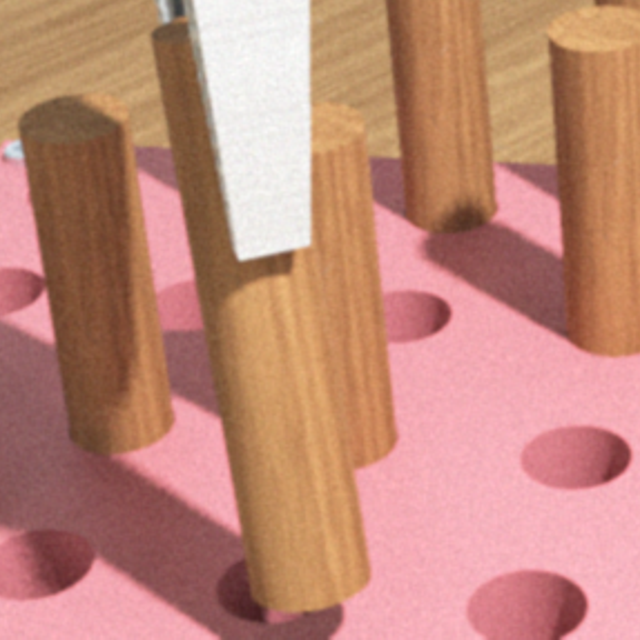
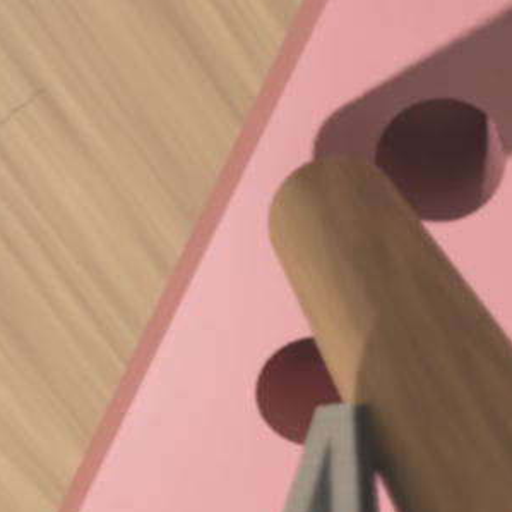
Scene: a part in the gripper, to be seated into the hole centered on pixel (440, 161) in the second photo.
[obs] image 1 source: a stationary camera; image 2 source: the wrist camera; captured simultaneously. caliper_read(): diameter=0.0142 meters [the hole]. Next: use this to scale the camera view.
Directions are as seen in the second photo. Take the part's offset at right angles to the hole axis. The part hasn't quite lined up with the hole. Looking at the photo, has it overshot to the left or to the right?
It has overshot to the left.

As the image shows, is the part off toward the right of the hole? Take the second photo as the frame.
No

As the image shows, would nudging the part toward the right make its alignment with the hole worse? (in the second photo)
No

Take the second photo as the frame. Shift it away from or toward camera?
Toward

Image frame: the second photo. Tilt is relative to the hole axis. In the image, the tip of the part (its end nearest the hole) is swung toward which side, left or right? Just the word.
left

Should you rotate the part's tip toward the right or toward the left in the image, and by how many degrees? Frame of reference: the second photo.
Toward the right, 11°
